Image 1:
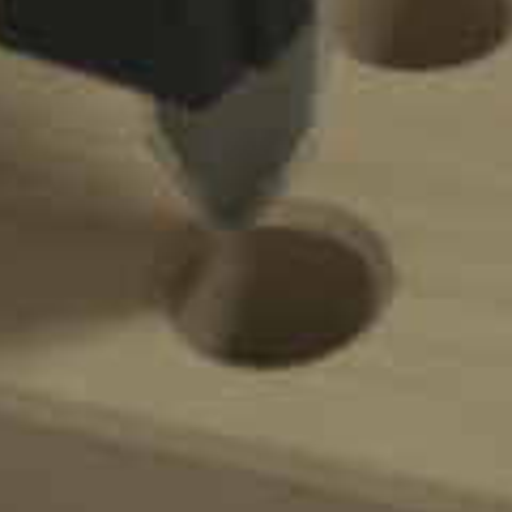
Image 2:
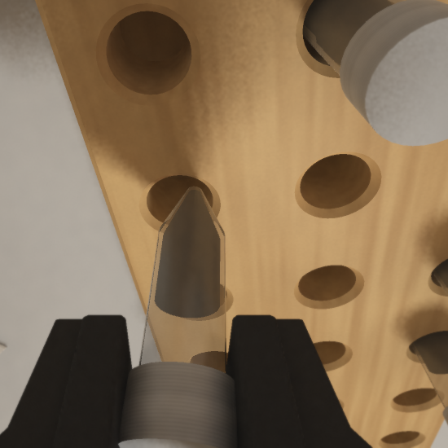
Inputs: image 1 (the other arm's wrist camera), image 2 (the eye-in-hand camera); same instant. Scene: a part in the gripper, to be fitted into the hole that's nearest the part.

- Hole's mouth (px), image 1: (269, 280)
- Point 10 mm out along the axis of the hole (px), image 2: (179, 237)
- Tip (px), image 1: (230, 223)
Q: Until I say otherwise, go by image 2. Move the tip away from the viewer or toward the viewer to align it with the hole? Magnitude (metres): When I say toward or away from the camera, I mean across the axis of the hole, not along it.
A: Away, 0.005 m
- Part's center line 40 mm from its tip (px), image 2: (181, 389)
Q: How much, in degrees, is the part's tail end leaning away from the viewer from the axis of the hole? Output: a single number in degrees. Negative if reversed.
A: 9
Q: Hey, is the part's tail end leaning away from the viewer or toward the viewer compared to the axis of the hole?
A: Away
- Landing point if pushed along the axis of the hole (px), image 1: (230, 232)
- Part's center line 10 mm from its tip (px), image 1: (233, 137)
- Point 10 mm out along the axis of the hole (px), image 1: (260, 180)
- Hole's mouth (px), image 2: (179, 206)
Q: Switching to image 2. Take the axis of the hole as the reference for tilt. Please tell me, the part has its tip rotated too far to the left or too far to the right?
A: Too far to the right.
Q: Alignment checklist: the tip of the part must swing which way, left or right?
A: left
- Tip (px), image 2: (194, 191)
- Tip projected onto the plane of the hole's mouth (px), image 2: (194, 188)
